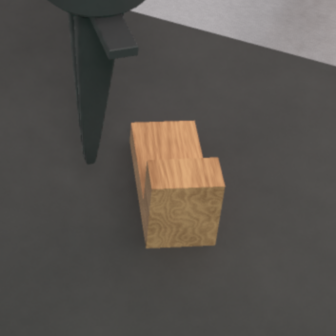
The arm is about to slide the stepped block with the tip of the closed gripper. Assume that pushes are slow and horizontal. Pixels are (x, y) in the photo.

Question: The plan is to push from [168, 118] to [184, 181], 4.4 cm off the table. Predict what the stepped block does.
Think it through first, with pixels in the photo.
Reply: In the photo, it goes mostly down.
The center of mass is at [175, 185]. Projected to the push's height, it's at [178, 155].
The push's line passes through the center of mass.
Pushing down, through the center of mass, slides it with almost no turn.
Answer: It slides along with almost no turn.
